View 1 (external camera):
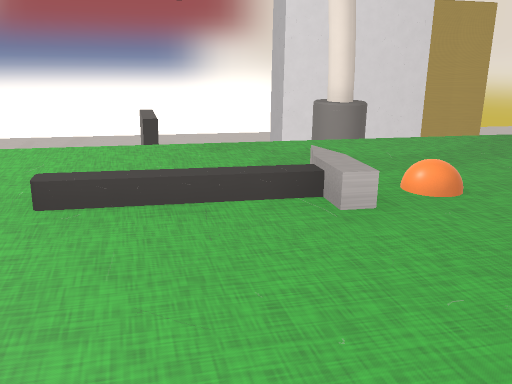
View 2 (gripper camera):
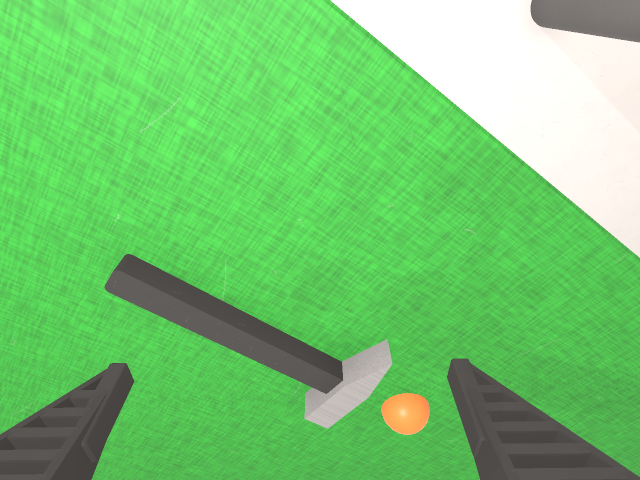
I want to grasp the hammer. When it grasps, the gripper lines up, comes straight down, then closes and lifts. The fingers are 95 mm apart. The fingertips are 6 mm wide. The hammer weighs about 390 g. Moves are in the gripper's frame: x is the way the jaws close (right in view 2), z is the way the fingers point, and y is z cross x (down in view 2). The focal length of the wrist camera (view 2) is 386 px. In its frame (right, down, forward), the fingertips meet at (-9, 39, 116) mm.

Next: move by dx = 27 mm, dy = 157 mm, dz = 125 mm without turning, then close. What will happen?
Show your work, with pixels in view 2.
Open fingertips: (285, 371) and (405, 369)
Their height above the table: 14 mm
Way in: a finger hits the hammer at (283, 371).
Answer: A finger hits the hammer on the way in.
